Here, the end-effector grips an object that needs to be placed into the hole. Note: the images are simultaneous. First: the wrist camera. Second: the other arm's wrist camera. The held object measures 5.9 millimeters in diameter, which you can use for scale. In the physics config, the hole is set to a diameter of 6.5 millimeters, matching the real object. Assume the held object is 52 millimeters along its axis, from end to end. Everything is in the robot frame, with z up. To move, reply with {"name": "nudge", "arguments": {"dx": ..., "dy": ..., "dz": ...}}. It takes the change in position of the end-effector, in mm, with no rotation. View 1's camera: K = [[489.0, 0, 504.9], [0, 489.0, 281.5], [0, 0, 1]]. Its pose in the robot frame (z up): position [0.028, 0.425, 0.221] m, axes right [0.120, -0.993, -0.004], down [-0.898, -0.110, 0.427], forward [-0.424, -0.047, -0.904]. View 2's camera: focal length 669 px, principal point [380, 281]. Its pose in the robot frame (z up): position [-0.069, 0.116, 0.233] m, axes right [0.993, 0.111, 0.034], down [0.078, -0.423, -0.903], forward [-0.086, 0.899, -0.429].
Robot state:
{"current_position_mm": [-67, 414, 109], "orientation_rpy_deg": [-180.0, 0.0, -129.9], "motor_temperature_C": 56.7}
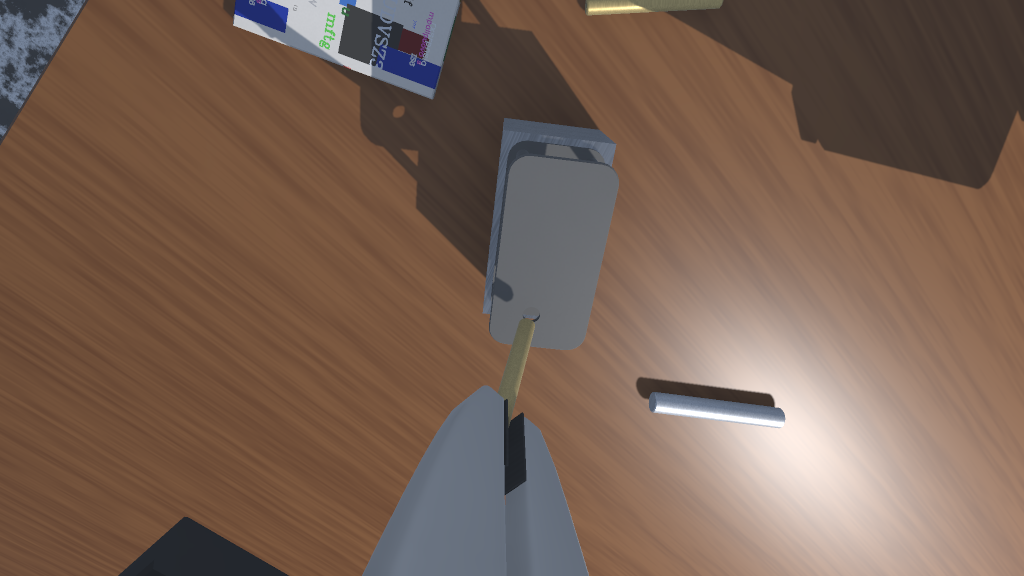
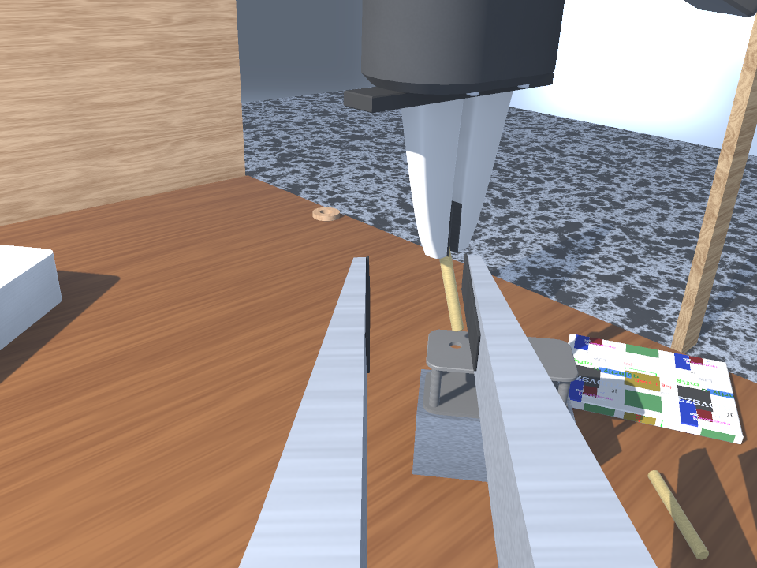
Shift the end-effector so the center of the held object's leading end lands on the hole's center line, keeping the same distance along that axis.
{"name": "nudge", "arguments": {"dx": 0, "dy": -2, "dz": 0}}
